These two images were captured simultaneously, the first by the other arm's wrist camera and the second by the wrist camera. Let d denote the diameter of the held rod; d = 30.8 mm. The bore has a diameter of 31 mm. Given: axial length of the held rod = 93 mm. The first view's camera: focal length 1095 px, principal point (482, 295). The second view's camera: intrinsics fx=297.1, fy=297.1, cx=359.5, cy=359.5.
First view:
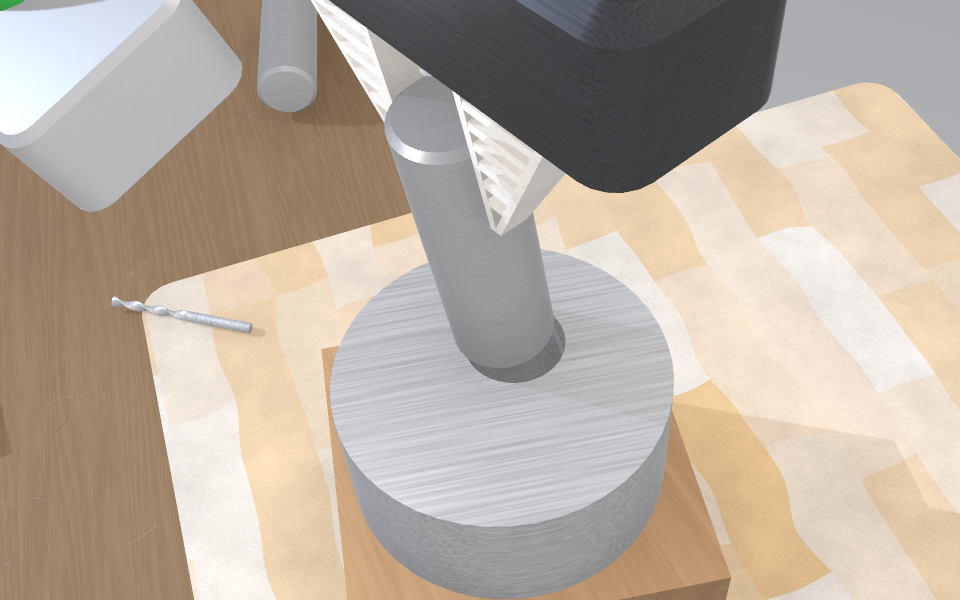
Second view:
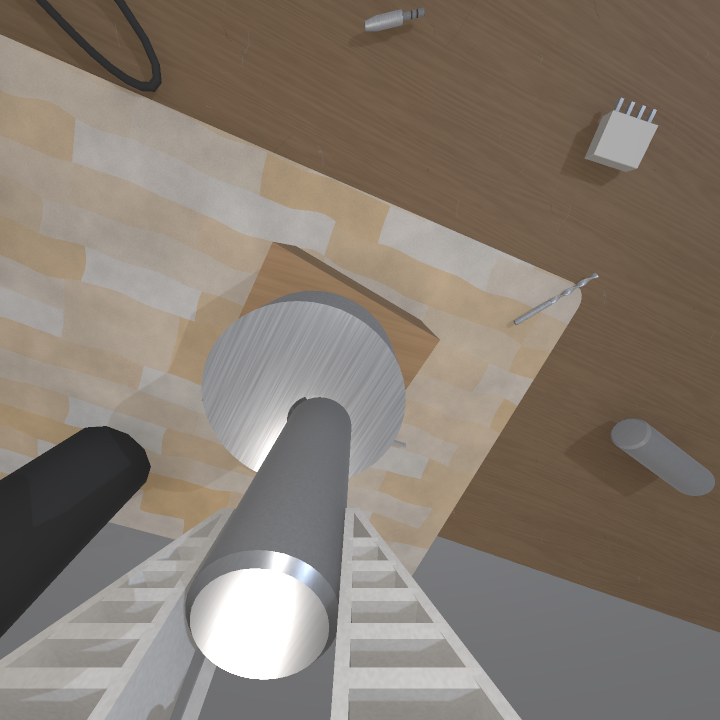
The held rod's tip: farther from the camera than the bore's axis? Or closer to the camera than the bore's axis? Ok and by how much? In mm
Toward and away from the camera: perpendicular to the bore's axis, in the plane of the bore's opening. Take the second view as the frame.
Closer, 2.2 mm
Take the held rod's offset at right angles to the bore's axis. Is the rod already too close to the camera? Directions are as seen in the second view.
Yes
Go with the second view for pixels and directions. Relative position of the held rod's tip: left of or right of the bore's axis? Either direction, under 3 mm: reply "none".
none
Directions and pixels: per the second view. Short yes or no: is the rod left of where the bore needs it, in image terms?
No
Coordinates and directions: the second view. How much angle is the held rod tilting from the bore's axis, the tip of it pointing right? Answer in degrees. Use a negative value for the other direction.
2
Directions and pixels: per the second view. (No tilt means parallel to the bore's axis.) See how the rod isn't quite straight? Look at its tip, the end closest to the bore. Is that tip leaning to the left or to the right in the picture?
Right
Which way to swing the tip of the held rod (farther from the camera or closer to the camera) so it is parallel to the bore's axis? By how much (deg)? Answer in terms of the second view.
Closer, 7°
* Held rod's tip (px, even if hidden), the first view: (504, 328)
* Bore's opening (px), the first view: (514, 341)
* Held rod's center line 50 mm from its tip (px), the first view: (476, 224)
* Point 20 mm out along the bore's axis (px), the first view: (511, 299)
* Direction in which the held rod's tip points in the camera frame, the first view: [0.16, 0.57, 0.80]
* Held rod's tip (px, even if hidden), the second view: (320, 425)
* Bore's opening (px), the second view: (316, 422)
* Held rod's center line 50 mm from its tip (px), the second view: (301, 487)
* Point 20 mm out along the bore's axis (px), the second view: (310, 445)
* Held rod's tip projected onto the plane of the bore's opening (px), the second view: (322, 419)
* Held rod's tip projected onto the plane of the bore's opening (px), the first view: (505, 339)
